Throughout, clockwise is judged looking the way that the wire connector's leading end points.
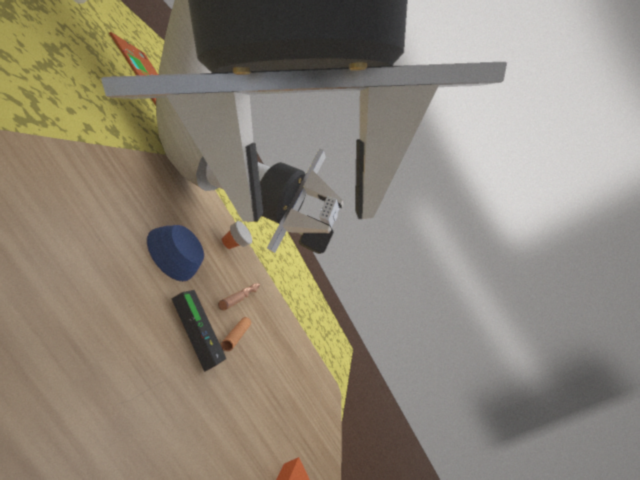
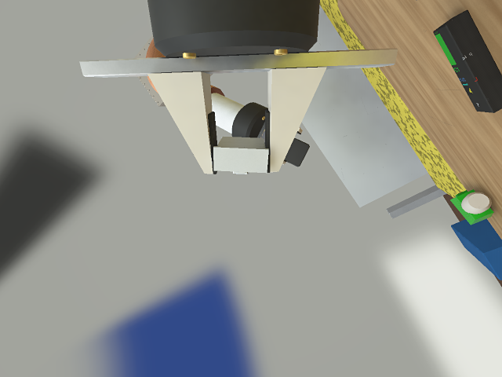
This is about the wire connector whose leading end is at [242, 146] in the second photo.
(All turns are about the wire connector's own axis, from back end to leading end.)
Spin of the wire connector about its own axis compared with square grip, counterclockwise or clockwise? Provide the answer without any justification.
clockwise
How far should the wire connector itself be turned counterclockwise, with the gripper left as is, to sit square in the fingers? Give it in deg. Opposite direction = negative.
+4
